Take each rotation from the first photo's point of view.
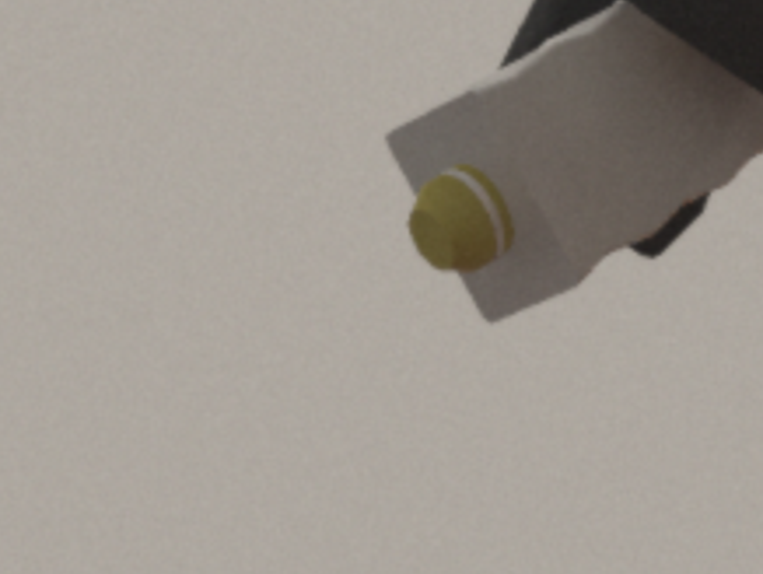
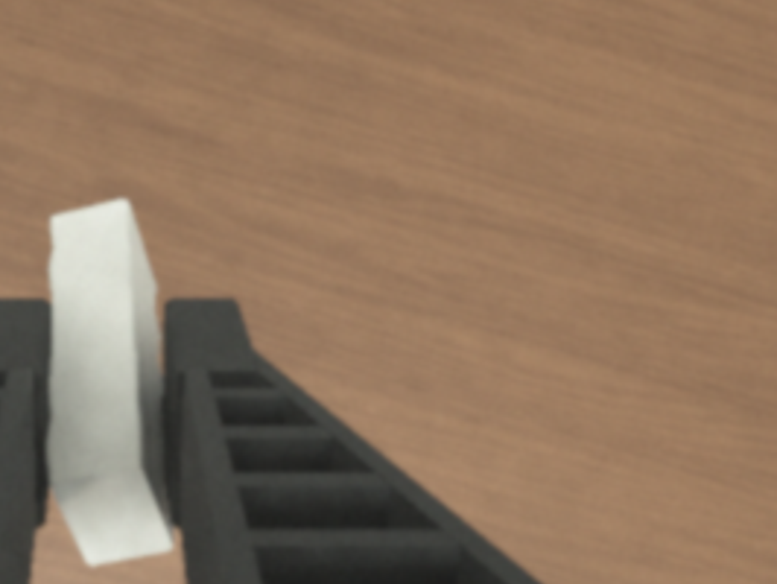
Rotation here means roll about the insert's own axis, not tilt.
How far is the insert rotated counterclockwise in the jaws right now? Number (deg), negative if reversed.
-16
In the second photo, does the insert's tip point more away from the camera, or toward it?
away
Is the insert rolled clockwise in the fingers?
yes
